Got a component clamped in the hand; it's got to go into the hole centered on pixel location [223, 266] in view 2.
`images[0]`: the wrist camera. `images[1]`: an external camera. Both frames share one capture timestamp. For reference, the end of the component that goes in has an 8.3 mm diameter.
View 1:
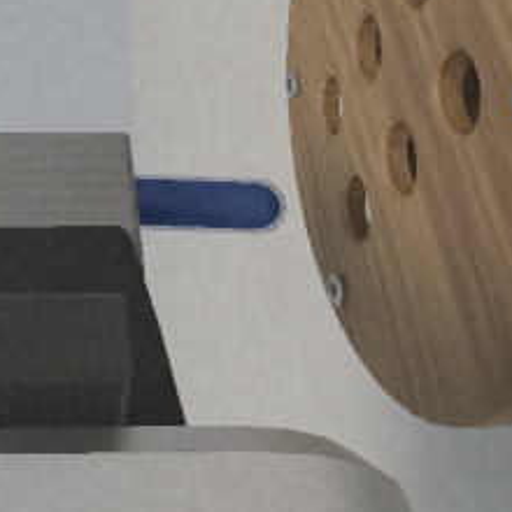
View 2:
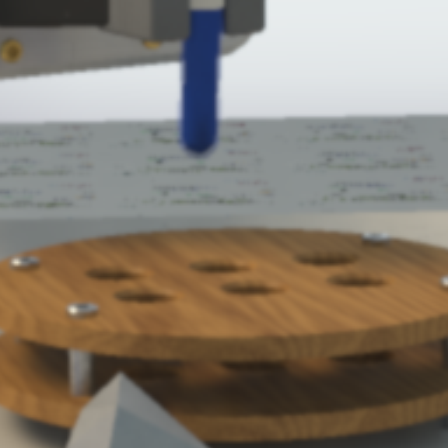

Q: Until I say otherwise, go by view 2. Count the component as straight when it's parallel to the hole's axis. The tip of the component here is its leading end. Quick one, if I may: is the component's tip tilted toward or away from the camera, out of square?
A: Away
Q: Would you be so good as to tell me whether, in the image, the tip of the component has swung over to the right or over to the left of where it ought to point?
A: It has swung 2° over to the left.
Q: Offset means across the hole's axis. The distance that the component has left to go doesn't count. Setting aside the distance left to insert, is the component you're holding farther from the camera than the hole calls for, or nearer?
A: Farther
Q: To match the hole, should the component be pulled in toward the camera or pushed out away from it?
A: Pulled in
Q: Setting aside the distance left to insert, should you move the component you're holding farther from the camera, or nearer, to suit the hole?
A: Nearer
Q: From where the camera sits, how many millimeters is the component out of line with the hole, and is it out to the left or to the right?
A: 4.9 mm, to the left
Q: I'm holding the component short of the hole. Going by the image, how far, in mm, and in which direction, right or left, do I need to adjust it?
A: 4.9 mm, right
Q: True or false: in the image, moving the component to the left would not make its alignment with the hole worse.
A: False
